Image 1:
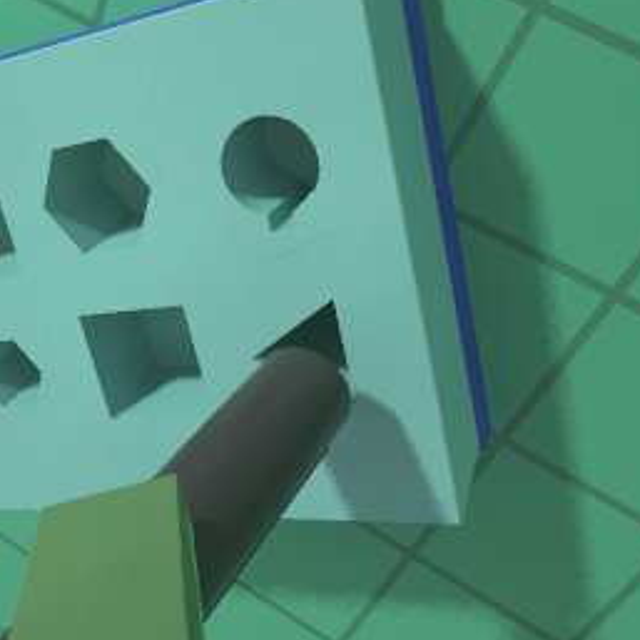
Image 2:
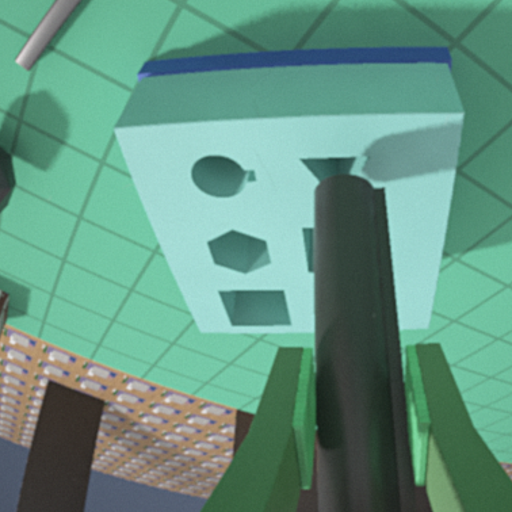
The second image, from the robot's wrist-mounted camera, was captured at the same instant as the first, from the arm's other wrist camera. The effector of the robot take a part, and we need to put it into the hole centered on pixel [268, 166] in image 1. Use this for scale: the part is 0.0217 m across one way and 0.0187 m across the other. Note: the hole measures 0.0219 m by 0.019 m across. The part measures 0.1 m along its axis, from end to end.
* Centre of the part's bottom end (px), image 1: (303, 391)
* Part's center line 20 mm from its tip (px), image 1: (255, 449)
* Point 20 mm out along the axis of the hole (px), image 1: (230, 197)
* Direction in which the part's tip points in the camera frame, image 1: [0.54, -0.41, 0.74]
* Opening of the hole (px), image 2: (218, 177)
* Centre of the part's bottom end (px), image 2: (344, 193)
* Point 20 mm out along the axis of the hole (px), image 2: (207, 221)
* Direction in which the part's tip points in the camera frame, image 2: [-0.06, -0.79, 0.60]
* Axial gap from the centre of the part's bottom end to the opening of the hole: 10 mm
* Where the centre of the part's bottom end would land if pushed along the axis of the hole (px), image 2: (343, 171)
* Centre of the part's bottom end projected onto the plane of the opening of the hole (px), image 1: (318, 366)
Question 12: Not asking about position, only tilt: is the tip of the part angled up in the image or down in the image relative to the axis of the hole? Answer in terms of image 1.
Up
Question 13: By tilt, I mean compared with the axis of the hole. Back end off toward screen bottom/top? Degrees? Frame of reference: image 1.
Toward screen bottom, 3°
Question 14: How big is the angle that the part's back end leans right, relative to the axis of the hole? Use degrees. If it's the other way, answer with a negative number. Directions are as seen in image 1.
-7
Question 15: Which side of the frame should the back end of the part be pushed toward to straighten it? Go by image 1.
Right
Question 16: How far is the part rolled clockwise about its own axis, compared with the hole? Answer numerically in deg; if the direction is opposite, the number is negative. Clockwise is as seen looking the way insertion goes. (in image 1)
0
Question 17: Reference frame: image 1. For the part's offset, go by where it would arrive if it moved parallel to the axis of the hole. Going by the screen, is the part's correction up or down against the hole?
The correction is up on the screen.
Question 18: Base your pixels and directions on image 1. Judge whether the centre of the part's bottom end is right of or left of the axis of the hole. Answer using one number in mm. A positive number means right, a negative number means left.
13
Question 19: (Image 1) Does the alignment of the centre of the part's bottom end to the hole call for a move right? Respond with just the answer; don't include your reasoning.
No
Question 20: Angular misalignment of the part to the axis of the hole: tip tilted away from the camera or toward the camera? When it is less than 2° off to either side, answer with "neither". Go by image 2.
Toward
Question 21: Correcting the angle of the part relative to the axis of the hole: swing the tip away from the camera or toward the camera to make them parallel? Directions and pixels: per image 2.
Away
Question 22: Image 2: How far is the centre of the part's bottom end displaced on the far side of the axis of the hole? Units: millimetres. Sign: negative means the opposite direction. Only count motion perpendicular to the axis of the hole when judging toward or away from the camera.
-9
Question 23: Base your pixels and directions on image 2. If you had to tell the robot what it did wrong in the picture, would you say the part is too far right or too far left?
I'd say it's too far right.
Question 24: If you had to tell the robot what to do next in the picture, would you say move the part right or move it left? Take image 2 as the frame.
I'd say move it left.
